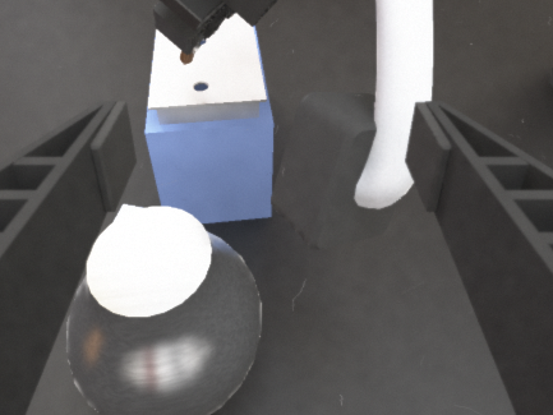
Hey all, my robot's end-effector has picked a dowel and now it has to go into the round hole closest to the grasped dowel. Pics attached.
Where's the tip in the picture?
(184, 64)
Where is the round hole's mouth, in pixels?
(200, 86)
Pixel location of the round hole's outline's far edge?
(200, 81)
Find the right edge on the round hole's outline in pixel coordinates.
(207, 85)
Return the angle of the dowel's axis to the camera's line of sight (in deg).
44 degrees
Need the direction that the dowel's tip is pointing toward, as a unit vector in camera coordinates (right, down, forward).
[-0.34, 0.59, 0.73]
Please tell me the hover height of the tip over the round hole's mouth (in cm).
1.13 cm
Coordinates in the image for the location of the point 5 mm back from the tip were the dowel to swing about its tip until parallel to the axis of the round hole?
(183, 55)
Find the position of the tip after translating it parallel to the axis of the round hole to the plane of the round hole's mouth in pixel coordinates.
(186, 81)
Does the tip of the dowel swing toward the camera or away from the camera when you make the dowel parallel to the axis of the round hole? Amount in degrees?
Hard to tell from this view: somewhere between 22 degrees toward and 8 degrees away. A closer look or another angle would help.
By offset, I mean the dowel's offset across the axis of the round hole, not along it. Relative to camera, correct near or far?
Near
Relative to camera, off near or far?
Far
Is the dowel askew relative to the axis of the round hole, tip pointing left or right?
Left
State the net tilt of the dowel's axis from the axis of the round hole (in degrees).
22 degrees
